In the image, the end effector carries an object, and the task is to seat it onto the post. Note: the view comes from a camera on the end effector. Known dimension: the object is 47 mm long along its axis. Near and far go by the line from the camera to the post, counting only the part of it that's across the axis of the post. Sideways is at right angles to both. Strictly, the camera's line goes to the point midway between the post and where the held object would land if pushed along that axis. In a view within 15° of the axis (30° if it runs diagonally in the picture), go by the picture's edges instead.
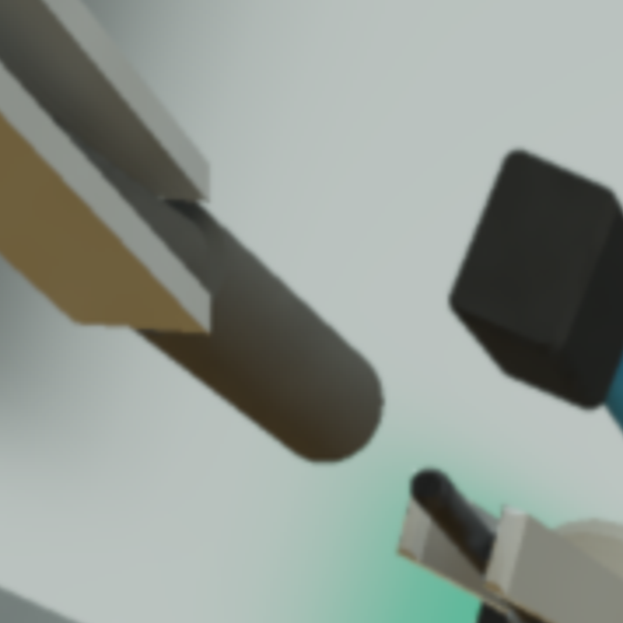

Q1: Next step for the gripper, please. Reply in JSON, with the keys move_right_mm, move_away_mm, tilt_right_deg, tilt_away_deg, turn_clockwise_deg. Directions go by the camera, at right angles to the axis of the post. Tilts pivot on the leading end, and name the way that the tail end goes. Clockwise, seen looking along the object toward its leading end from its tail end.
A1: {"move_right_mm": 2.6, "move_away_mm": 2.7, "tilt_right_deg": 8, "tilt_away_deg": -7, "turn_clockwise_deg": 0}

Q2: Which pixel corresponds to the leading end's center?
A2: (330, 406)

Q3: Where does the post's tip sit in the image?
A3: (427, 483)

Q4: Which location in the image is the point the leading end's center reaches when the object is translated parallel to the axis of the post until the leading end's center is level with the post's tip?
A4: (425, 515)

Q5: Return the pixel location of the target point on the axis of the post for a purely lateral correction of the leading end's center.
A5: (332, 370)

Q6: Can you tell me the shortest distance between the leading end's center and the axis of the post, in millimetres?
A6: 3.8 mm
